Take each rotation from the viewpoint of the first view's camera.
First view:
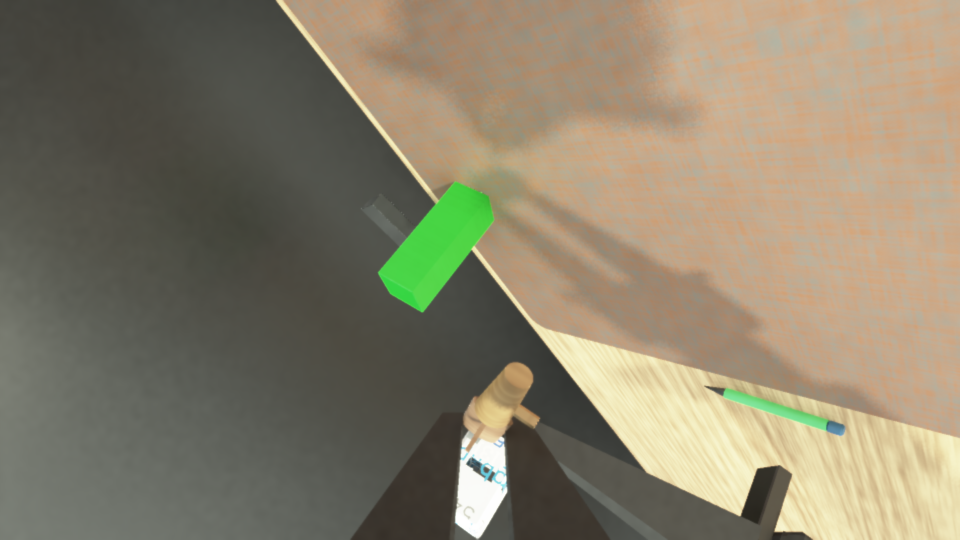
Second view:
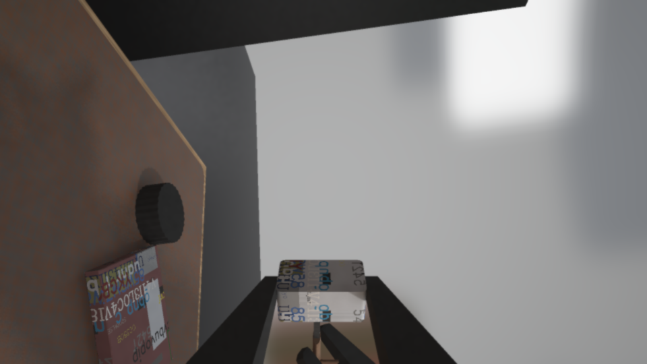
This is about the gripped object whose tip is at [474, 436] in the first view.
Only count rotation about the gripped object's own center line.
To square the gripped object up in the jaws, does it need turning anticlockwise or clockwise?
anticlockwise
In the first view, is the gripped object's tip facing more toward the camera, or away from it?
away
